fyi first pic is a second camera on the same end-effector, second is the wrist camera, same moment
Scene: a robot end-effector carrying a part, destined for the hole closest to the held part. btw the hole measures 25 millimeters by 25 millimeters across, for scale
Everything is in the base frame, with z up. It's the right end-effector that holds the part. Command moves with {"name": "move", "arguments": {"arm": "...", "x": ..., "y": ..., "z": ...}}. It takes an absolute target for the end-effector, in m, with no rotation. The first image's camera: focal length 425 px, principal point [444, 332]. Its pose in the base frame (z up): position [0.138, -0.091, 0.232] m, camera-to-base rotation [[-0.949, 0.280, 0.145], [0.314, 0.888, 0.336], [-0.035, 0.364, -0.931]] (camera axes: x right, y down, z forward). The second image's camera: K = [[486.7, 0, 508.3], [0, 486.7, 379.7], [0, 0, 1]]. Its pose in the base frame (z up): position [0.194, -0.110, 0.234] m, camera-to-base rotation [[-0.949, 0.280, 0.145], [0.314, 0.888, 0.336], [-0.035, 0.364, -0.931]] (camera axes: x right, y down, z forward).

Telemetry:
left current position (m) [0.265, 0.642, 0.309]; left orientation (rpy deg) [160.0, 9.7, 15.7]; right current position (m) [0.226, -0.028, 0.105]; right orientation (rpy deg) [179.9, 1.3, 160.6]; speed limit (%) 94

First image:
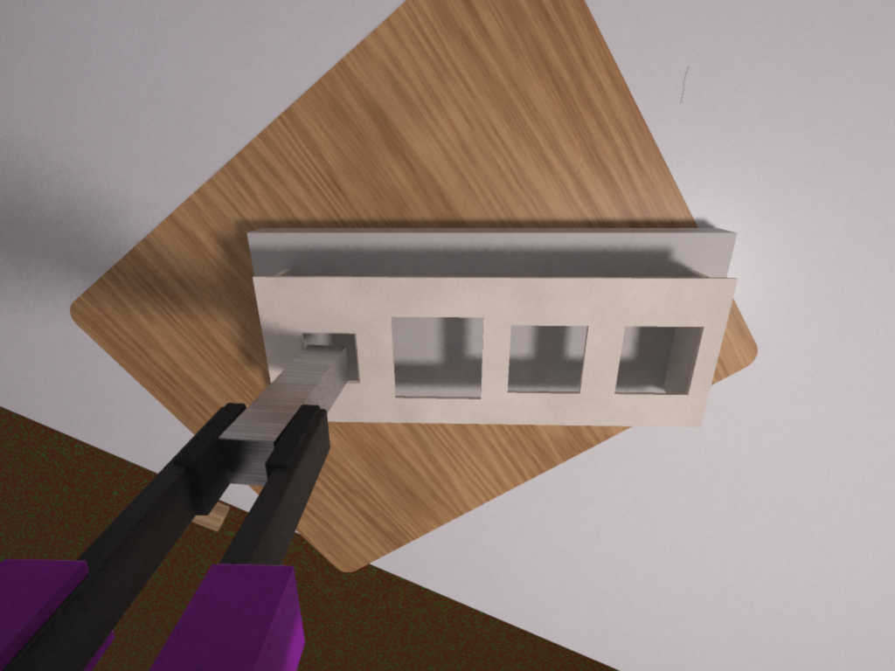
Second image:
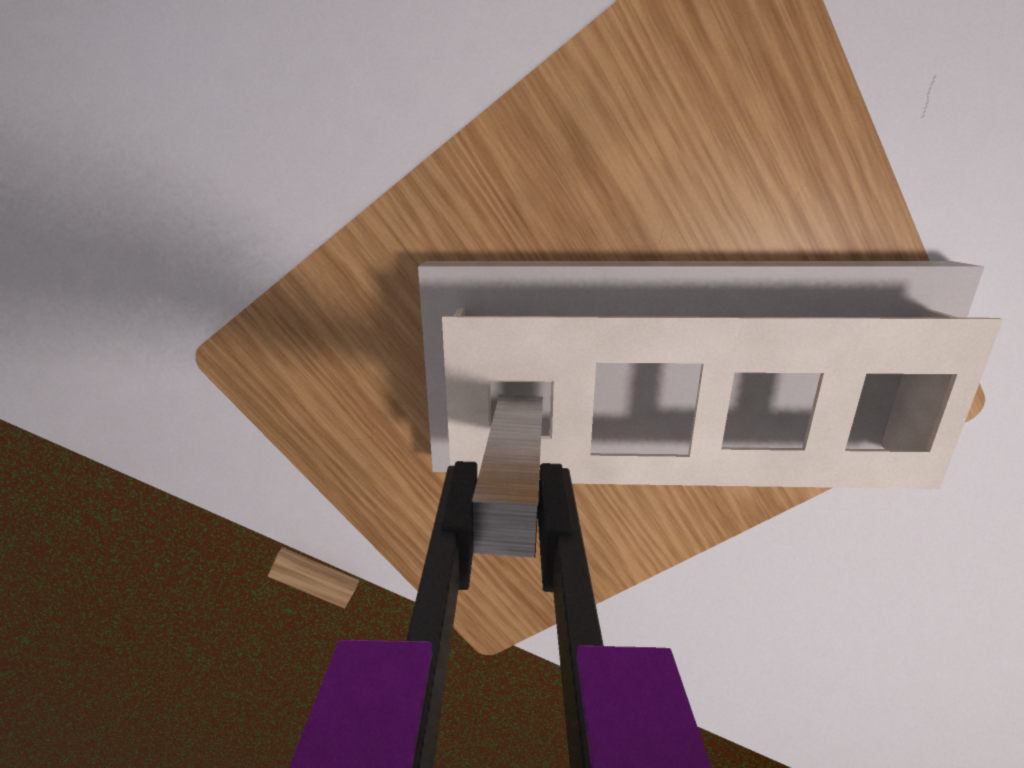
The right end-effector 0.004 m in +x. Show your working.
Now at [0.226, -0.028, 0.105]
Move by [0.004, 0.000, 0.000]
x: 0.226 + 0.004 = 0.230
y: -0.028 + 0.000 = -0.028
z: 0.105 + 0.000 = 0.105
=> {"name": "move", "arguments": {"arm": "right", "x": 0.230, "y": -0.028, "z": 0.105}}

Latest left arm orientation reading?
[160.0, 9.7, 15.7]

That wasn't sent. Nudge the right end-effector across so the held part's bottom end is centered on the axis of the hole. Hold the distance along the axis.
{"name": "move", "arguments": {"arm": "right", "x": 0.226, "y": -0.029, "z": 0.105}}
